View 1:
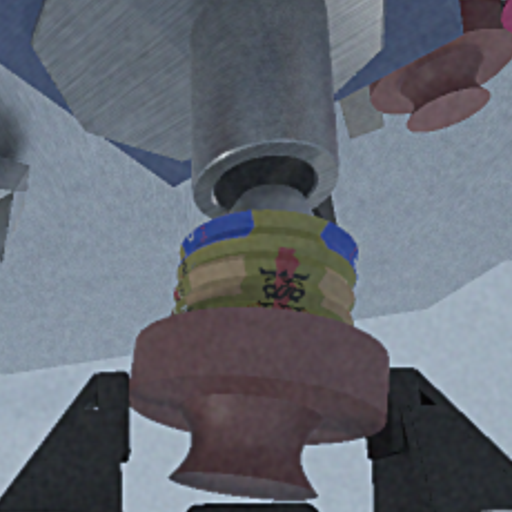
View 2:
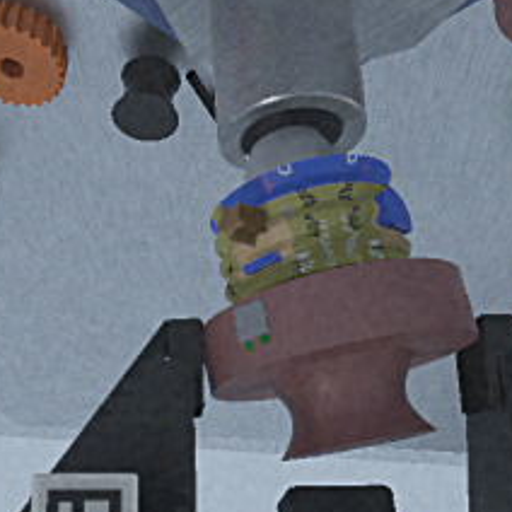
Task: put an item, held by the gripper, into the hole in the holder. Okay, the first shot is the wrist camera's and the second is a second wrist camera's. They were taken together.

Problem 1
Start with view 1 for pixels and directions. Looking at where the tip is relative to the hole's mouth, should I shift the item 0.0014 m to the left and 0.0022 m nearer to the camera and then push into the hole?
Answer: Not yet. Tilt the item's back end 8° to the right, pivoting on its tip. Then make that move, and slide it straight in.
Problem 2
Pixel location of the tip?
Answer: (271, 204)
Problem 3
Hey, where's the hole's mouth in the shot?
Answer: (263, 189)
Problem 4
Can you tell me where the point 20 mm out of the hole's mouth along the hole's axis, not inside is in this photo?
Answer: (267, 274)
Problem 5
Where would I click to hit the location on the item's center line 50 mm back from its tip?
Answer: (247, 426)
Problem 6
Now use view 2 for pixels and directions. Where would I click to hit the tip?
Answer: (284, 146)
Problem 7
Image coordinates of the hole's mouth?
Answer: (291, 139)
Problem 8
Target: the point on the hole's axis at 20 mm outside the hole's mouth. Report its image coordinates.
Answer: (299, 229)
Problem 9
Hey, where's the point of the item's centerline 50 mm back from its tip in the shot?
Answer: (341, 381)
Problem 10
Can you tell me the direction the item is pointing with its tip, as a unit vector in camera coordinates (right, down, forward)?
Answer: [-0.18, -0.96, 0.21]
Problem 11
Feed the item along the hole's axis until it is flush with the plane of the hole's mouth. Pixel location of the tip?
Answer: (283, 135)
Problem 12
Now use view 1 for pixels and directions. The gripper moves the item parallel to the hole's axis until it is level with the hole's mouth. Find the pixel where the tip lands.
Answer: (270, 194)
